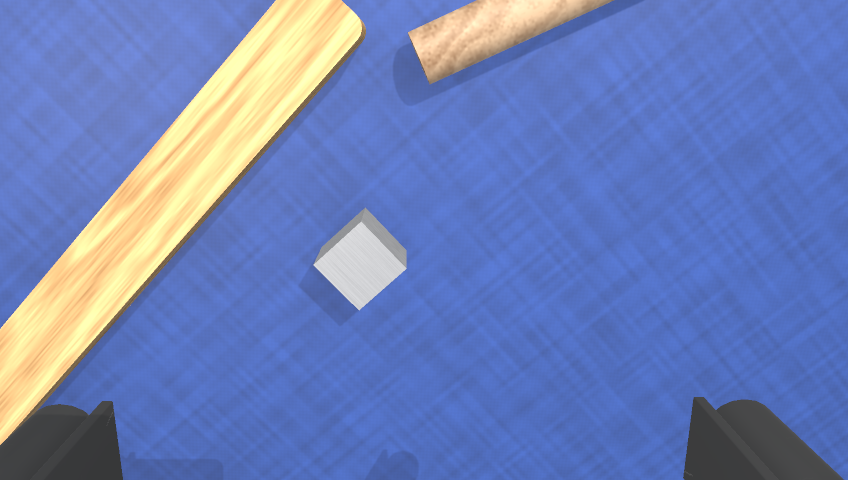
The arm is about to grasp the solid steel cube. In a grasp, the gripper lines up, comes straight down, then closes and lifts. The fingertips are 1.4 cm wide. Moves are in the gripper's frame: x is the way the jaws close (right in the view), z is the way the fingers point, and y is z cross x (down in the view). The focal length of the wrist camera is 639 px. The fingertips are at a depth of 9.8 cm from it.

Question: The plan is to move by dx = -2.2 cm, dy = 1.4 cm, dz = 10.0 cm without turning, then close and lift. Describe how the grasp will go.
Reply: The fingers miss it, and close on air.

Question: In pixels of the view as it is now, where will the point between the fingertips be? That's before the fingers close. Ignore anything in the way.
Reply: [335, 297]

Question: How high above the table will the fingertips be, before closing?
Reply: 3.0 cm

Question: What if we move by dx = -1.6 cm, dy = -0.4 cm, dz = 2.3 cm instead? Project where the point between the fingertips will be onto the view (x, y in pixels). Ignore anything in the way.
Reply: [318, 352]
